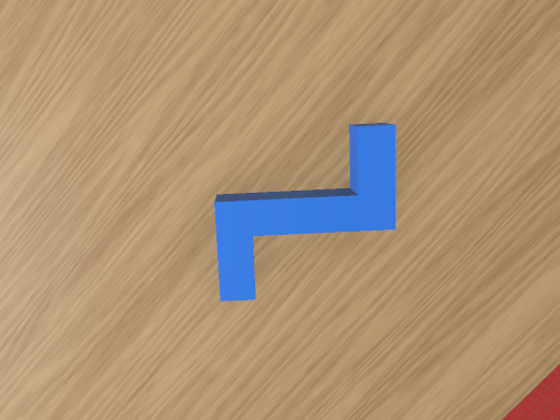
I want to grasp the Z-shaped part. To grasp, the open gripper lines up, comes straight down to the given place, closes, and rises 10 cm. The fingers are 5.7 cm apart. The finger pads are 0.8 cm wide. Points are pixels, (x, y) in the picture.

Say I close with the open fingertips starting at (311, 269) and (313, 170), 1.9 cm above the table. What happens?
It's held firmly, and lifts cleanly.
